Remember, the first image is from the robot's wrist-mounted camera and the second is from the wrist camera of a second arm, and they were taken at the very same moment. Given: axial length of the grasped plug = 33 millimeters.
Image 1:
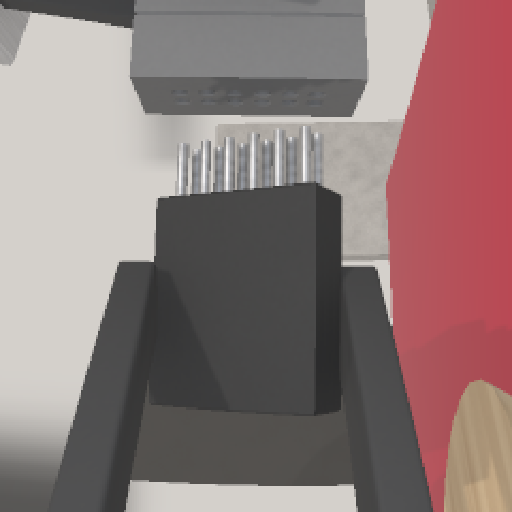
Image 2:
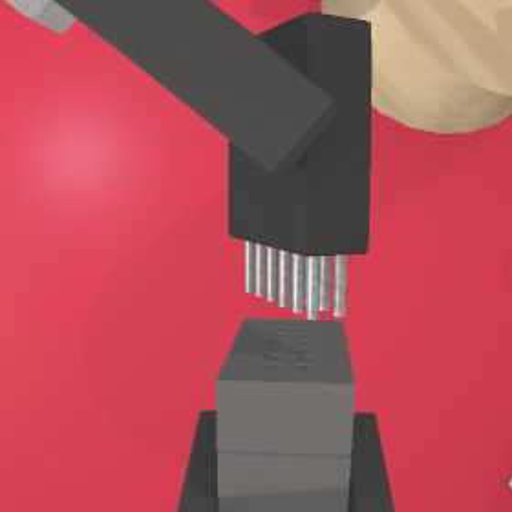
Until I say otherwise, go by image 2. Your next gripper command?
Twist the grasped plug 29° clockwise, as seen from its tail end. Then guide it straight in.

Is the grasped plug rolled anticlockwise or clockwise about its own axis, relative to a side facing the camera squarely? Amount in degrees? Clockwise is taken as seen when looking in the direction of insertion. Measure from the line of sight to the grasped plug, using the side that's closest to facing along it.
27° anticlockwise

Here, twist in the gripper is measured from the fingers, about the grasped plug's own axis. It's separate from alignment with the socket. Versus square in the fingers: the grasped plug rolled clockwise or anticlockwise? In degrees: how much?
29° anticlockwise

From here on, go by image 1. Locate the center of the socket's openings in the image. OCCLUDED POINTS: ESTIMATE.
[248, 98]

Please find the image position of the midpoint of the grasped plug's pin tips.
[248, 139]

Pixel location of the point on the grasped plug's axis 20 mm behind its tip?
[245, 298]

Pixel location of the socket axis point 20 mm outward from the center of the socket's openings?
[246, 252]

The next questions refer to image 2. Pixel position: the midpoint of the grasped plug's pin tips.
[290, 302]

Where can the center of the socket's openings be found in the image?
[290, 345]

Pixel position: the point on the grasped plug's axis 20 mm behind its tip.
[292, 141]

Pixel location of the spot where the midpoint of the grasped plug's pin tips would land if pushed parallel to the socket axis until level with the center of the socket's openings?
[289, 345]

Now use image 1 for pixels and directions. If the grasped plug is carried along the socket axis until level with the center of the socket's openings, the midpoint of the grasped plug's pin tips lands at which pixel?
[249, 97]
